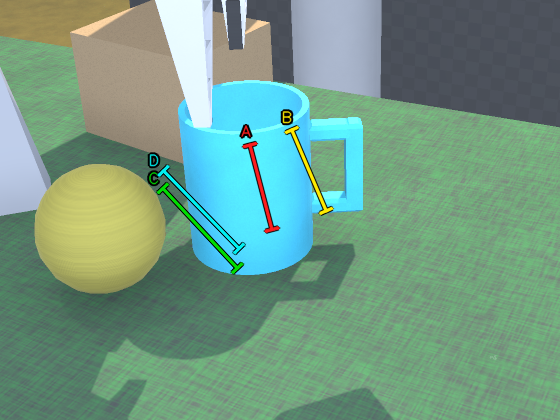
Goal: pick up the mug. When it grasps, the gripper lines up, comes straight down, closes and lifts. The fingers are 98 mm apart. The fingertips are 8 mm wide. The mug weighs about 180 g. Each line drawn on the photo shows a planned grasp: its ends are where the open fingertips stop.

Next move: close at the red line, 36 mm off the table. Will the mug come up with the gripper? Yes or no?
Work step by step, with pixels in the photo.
Open fingertips: [249, 145] and [271, 229]
Way in: clear.
The fingers overlap it by 47 mm from their tips.
Width at the pads: 67 mm
Once gripped, the pads press on it about 10° from head-on.
Weight: about 180 g
Center of mass: [260, 184], 1 mm horizontally from the middle of where it's gripped
The pads can hold that.
Answer: Yes
